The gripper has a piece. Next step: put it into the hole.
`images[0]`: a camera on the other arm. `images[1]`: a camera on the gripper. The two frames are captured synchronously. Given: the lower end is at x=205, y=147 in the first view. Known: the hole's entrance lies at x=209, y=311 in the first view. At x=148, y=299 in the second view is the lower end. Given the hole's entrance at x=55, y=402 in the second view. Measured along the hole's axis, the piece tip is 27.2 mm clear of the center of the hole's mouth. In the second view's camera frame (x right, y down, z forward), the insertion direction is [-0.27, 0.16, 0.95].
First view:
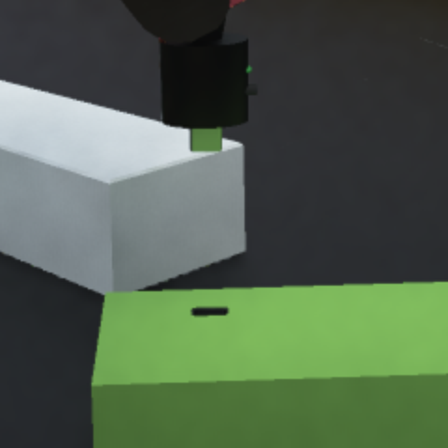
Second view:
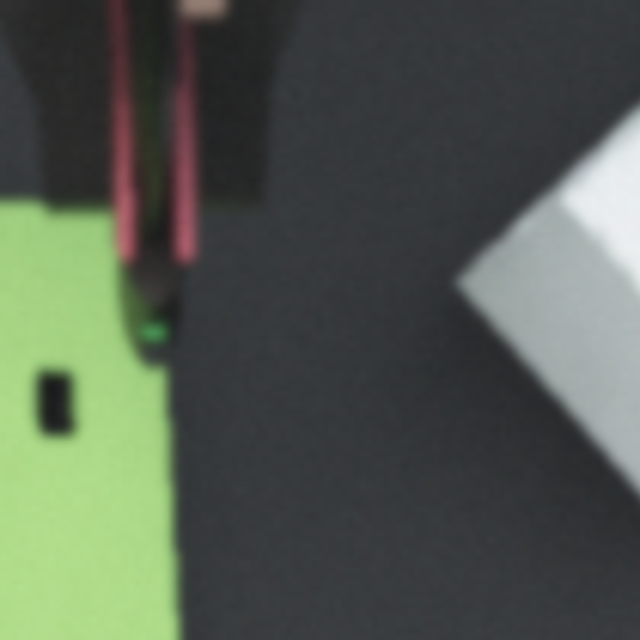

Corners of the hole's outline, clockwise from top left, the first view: x=192, y=308, x=226, y=307, x=227, y=314, x=192, y=315
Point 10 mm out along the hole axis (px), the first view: x=208, y=251
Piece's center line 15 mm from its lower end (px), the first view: x=204, y=64
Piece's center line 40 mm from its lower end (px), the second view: x=152, y=71
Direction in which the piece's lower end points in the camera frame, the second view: [0.01, 0.15, 0.99]
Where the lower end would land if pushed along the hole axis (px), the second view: x=55, y=402
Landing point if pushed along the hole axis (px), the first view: x=209, y=311
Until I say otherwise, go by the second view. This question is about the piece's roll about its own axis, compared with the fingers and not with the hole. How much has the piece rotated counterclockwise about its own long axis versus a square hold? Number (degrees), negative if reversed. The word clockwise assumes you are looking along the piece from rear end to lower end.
0
